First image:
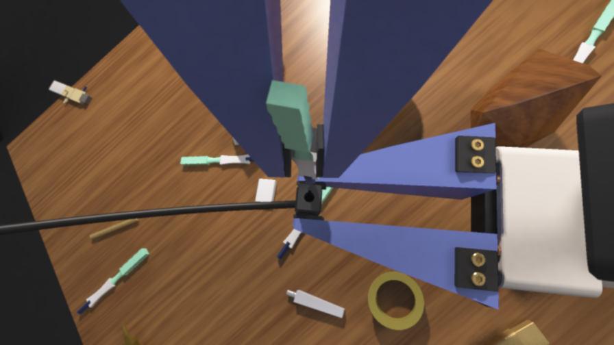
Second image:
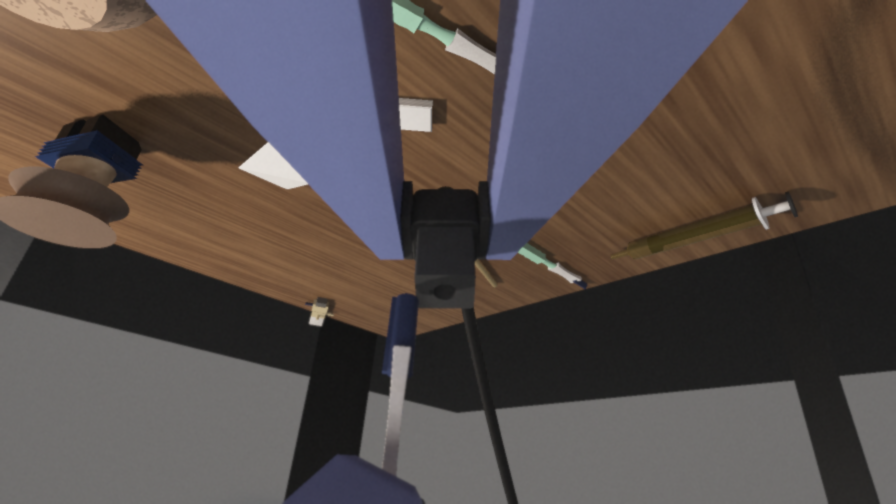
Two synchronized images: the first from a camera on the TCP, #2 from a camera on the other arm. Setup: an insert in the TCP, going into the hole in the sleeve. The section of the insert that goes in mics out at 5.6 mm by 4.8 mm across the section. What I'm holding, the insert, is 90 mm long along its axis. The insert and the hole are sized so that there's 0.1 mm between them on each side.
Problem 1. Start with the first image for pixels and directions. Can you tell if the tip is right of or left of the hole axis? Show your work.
Tip at [310, 180], hole at [309, 197]
Gap along the axis ≈ 1.9 mm
Pushed straight in, it lands at [310, 181]
Its miss has a component of 1.3 px right
Scale that way ≈ 2.07 px/mm
Offset = 1.3 / 2.07 = 0.6 mm
Final answer: Right
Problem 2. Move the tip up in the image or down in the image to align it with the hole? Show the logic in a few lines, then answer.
Tip at [310, 180], hole at [309, 197]
Gap along the axis ≈ 1.9 mm
Pushed straight in, it lands at [310, 181]
Its miss has a component of 15.9 px up in the image
Scale that way ≈ 2.05 px/mm
Offset = 15.9 / 2.05 = 7.8 mm
Final answer: Down
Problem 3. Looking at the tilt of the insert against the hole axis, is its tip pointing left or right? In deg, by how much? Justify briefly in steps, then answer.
Tip at [310, 180]
50 mm back along its center line: [301, 150]
If it were straight, that would be at [314, 156]
The difference has a component of 12.3 px left
At about 3.05 px/mm, that's 12.3 / 3.05 = 4.0 mm
Its back end leans asin(4.0 / 50) = 5° that way, so its tip points right
Final answer: Right, 5°
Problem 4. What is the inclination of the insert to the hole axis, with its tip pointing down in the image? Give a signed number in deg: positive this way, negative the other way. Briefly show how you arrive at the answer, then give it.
Tip at [310, 180]
50 mm back along its center line: [301, 150]
If it were straight, that would be at [314, 156]
The difference has a component of 6.1 px up in the image
At about 2.97 px/mm, that's 6.1 / 2.97 = 2.1 mm
Its back end leans asin(2.1 / 50) = 2° that way, so its tip points down in the image
Final answer: +2
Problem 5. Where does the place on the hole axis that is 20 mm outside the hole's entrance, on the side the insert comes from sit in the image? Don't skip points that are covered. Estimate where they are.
[310, 192]
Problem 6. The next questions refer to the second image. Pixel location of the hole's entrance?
[445, 292]
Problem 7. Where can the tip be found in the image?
[407, 299]
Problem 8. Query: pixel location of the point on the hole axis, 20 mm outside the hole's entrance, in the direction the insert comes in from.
[444, 378]
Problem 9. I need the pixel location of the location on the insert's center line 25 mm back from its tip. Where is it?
[394, 420]
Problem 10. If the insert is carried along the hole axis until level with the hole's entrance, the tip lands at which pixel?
[408, 292]
